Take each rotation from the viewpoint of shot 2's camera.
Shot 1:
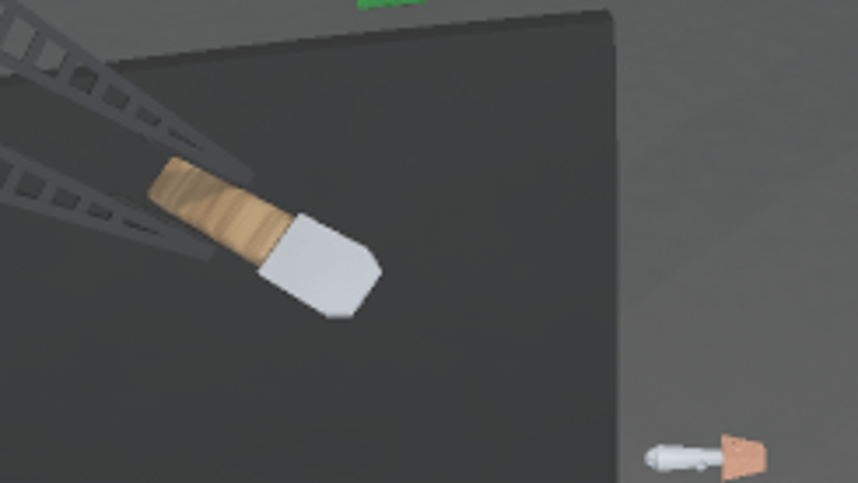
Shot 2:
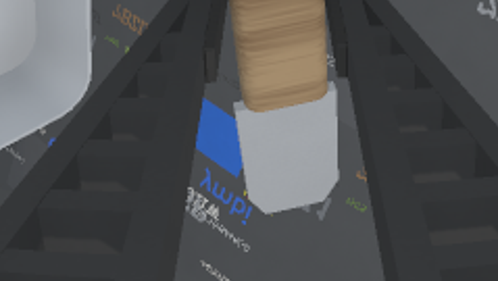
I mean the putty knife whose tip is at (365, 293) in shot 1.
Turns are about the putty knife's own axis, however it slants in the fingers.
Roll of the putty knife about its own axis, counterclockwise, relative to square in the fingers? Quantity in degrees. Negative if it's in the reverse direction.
12
